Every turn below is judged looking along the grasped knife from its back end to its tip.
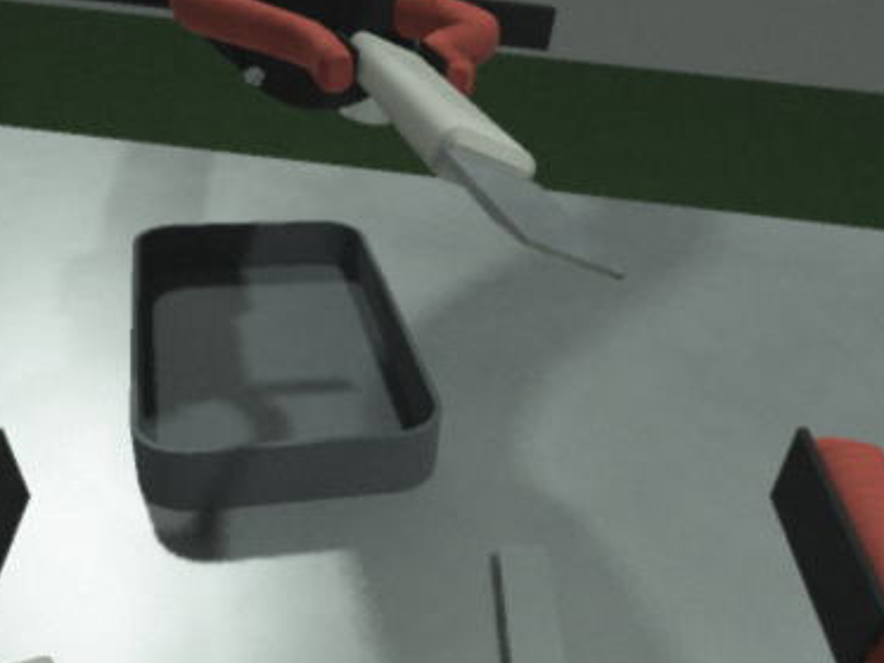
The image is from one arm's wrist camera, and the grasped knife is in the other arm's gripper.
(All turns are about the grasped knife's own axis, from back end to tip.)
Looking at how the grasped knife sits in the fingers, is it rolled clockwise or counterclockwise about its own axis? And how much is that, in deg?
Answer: 16° counterclockwise

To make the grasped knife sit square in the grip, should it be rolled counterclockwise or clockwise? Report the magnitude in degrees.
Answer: 16° clockwise
